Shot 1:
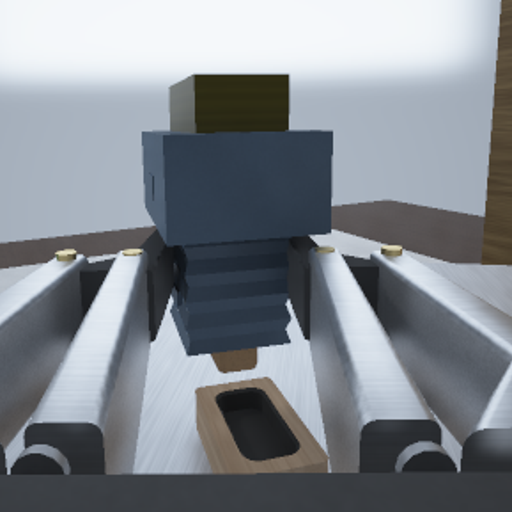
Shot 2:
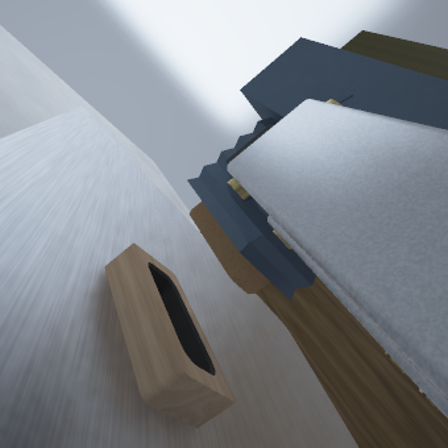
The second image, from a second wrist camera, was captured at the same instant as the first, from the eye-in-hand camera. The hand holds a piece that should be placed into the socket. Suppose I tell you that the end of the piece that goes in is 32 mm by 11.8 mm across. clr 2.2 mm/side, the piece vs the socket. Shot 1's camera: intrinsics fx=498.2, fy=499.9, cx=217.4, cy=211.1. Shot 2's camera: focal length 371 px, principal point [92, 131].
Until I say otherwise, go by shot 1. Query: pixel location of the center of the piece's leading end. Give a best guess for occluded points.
[225, 348]
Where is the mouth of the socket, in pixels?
[254, 419]
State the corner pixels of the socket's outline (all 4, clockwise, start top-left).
[215, 394], [259, 387], [301, 450], [247, 461]
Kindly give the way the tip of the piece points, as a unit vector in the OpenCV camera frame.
[0.02, 0.98, 0.18]
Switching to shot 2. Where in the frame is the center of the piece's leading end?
[216, 250]
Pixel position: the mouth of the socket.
[178, 312]
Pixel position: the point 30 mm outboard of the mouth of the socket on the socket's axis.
[250, 258]
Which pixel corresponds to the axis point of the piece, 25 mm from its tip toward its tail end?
[279, 201]
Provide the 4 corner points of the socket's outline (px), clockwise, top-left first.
[146, 260], [172, 279], [217, 375], [187, 357]
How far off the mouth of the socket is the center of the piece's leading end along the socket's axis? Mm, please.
24 mm
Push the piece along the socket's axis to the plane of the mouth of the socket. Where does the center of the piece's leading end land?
[160, 293]
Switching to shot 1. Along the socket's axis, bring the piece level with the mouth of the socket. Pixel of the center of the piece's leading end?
[227, 416]
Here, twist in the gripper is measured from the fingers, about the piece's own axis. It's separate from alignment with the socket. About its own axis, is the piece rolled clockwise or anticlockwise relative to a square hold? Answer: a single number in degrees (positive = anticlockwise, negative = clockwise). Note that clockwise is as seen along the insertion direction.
+14
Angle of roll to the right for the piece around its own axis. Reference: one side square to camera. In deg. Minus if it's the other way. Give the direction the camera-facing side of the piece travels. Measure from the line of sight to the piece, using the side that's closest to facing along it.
+14
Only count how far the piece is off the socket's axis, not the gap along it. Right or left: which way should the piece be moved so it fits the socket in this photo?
right
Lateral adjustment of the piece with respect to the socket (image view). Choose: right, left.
Right
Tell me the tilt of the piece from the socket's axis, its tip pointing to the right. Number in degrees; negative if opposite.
0
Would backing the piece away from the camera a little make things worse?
Yes
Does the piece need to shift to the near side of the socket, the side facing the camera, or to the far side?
near
